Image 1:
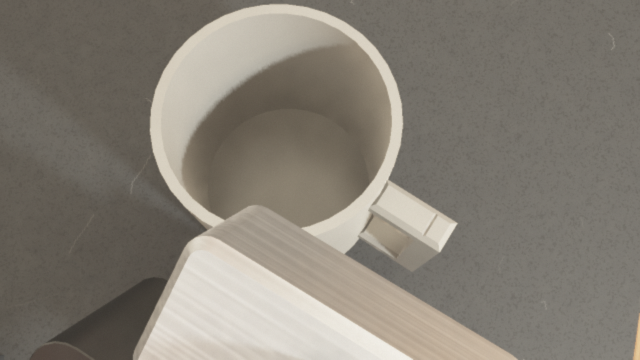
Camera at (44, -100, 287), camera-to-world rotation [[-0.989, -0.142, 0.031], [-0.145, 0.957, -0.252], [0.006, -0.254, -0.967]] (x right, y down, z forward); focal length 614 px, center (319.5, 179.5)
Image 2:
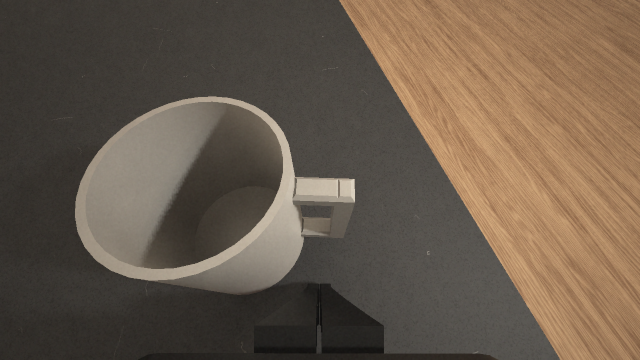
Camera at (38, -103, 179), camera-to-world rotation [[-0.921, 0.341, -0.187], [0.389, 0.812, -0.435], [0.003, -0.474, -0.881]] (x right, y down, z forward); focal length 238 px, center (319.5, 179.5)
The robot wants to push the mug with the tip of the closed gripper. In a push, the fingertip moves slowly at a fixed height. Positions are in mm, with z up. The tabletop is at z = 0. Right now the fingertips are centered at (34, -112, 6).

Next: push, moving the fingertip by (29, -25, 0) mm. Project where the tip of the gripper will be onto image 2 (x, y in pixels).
(266, 273)

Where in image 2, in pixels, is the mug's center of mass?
(241, 215)

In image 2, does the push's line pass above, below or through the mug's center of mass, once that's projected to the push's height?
Below it

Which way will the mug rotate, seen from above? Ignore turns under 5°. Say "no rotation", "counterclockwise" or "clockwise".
clockwise

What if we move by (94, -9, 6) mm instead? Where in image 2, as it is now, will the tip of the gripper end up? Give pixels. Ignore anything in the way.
(162, 345)

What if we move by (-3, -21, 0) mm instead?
(311, 260)
